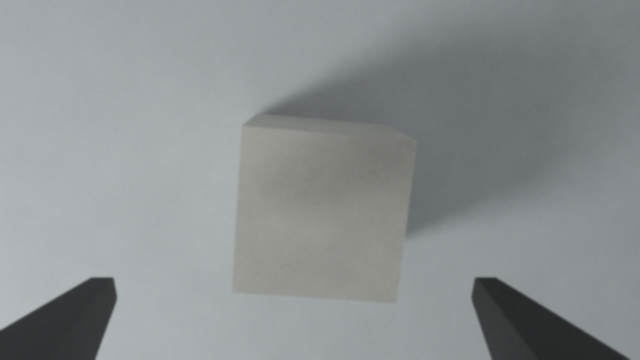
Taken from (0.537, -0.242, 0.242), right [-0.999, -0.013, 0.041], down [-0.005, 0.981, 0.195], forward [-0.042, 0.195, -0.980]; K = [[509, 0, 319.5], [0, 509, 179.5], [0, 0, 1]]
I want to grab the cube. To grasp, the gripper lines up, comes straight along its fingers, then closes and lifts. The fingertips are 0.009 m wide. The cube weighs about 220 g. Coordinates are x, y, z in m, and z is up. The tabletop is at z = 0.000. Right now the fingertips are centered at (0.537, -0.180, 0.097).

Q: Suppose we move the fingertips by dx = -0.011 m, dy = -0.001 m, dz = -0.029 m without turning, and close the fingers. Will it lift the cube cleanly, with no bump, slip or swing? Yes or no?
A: No
